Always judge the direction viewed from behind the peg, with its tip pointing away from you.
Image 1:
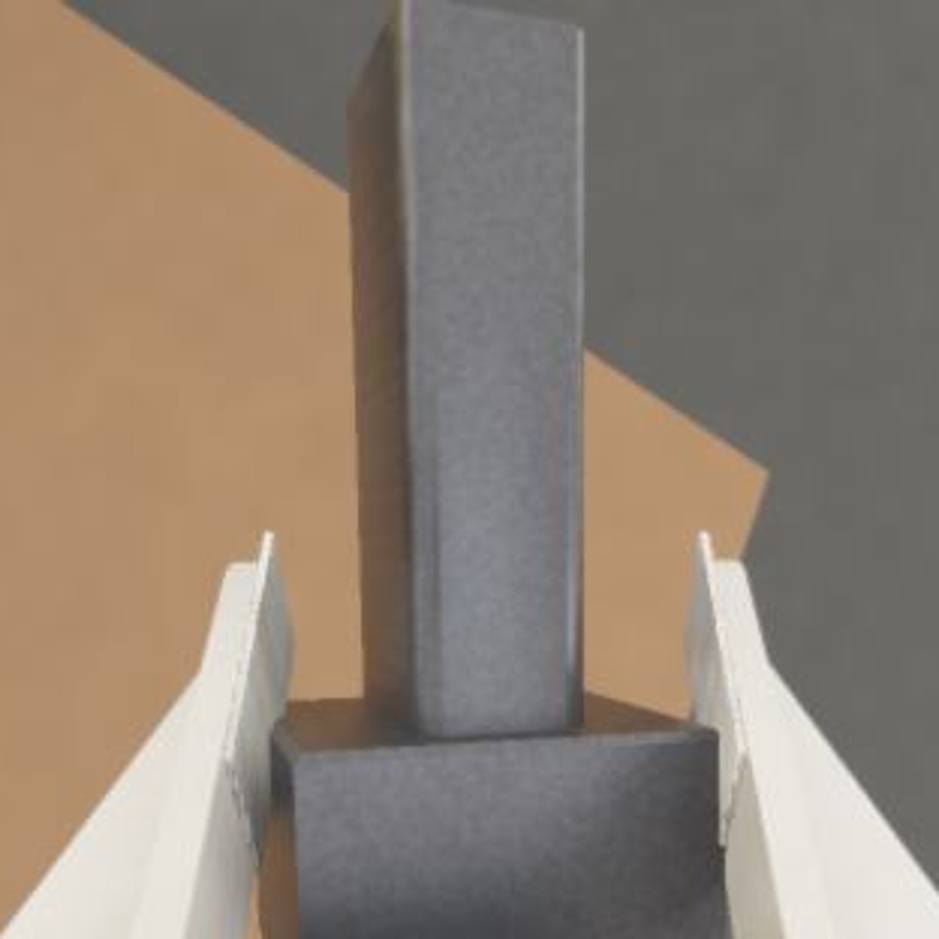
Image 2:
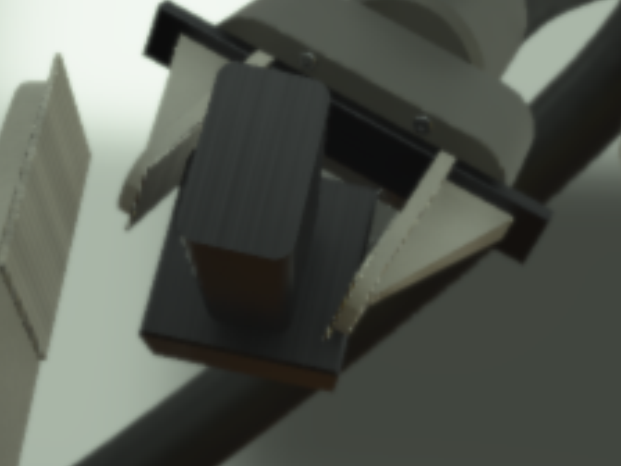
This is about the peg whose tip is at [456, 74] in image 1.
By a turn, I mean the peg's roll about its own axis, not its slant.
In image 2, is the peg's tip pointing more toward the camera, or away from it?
Toward

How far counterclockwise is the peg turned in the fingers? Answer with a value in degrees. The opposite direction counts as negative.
-16.9

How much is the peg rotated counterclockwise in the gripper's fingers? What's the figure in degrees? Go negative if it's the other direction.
-16.9

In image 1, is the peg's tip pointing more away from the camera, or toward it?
Away
